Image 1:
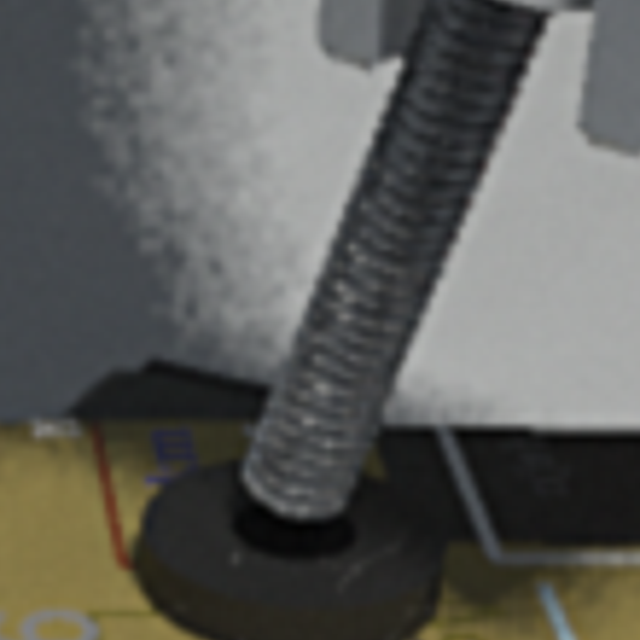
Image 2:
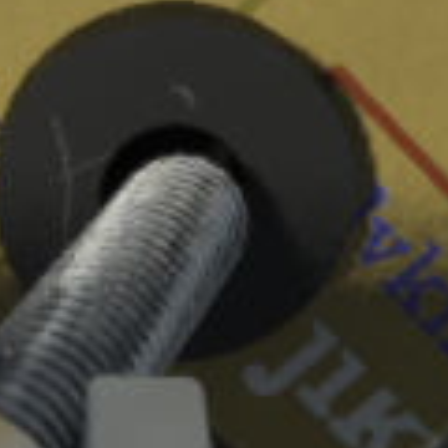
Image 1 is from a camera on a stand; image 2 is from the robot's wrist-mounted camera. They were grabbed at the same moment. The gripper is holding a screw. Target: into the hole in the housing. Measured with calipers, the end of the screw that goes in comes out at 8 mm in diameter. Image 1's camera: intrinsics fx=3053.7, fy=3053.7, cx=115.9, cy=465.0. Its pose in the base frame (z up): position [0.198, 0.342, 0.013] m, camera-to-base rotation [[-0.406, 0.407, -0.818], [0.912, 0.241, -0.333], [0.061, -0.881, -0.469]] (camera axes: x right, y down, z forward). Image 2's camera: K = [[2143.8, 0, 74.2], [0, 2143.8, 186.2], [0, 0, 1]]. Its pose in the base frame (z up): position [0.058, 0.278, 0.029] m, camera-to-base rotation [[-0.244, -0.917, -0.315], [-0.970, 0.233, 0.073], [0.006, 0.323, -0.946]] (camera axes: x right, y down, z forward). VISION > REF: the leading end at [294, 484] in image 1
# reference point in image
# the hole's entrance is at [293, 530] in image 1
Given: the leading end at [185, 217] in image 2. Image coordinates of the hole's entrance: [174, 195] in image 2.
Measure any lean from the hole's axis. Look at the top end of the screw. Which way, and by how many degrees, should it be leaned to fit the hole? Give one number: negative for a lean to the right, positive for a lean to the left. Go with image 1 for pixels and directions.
+13.0°
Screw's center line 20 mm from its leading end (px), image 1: [383, 265]
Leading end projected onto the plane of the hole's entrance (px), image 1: [289, 526]
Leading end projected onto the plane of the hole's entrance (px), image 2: [182, 198]
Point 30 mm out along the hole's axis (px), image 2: [205, 402]
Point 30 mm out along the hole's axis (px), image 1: [333, 141]
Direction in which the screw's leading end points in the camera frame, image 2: [0.28, -0.29, 0.92]

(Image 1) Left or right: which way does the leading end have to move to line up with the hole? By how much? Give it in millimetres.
0.3 mm right
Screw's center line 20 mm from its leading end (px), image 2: [94, 336]

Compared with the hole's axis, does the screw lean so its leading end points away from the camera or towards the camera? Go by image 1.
Away

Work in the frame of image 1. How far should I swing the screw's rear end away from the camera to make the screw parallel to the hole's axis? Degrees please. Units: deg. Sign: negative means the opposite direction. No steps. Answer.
+10.2
